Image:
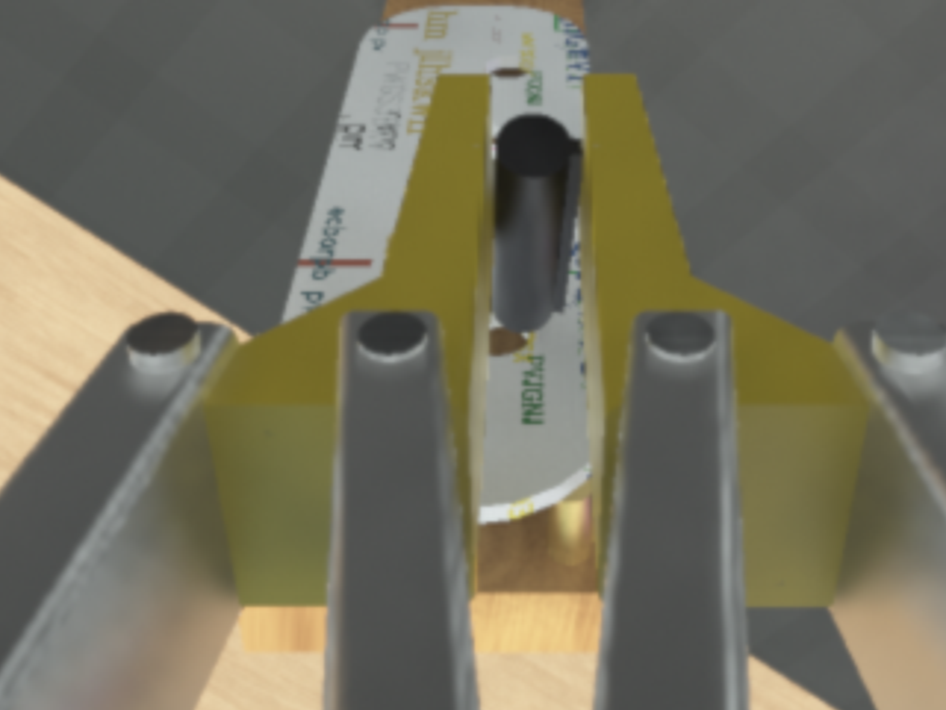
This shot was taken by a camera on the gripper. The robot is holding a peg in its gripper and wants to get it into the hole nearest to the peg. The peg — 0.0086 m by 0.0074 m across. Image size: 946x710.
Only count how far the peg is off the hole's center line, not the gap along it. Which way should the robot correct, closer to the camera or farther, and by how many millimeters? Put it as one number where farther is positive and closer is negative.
+4.2 mm
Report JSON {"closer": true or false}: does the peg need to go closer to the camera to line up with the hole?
{"closer": false}
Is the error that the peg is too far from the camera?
No
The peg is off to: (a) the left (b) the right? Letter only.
b
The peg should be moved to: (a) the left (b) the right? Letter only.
a
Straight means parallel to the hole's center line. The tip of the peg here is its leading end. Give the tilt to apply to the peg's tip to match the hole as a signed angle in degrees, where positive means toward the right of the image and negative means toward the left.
+2°
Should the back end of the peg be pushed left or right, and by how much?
Left, 2°
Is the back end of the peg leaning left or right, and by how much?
Right, 2°
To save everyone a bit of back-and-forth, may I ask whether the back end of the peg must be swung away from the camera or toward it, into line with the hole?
Away
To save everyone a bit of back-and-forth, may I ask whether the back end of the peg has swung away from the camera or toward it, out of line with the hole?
Toward
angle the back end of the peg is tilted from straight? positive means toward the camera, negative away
+25°
